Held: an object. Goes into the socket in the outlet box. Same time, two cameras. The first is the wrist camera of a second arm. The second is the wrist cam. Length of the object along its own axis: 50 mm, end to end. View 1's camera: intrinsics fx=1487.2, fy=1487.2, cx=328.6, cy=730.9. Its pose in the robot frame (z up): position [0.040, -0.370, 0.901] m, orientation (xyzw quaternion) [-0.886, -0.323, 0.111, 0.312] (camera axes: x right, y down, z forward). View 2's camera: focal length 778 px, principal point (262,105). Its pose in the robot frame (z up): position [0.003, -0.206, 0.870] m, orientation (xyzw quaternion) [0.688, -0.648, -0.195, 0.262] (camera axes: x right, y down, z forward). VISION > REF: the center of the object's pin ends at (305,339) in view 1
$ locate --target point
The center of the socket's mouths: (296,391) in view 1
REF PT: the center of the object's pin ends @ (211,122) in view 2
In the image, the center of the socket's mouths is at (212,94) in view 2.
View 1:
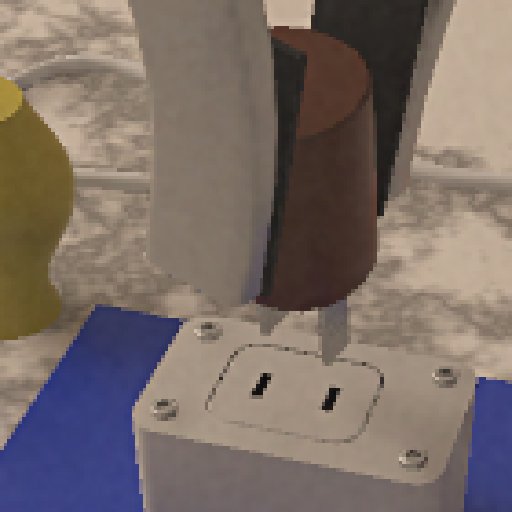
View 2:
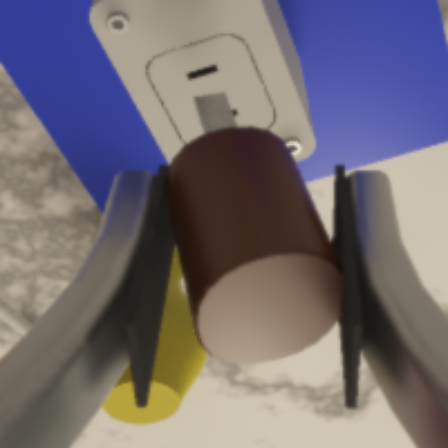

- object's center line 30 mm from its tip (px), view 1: (291,197)
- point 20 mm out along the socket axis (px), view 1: (294,294)
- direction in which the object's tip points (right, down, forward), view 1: [0.05, 0.49, 0.87]
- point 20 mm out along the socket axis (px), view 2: (215,156)
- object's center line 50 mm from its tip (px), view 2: (272,310)
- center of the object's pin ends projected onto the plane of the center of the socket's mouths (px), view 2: (210,88)
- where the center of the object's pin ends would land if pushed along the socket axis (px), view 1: (305,393)
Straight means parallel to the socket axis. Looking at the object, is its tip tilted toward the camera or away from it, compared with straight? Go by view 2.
away
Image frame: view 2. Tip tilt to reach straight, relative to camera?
3° toward the camera.
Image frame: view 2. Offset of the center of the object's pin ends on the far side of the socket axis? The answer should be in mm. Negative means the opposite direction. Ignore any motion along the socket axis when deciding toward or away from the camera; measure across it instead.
-1.6
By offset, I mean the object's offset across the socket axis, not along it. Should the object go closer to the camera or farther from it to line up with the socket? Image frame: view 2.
Farther
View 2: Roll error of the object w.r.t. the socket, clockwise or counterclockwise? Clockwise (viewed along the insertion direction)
clockwise
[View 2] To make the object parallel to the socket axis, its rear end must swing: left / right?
left
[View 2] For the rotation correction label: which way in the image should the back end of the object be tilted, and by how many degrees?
Left, 10°
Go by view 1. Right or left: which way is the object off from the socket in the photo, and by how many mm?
Right, 1.6 mm
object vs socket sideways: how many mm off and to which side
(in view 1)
1.6 mm, right
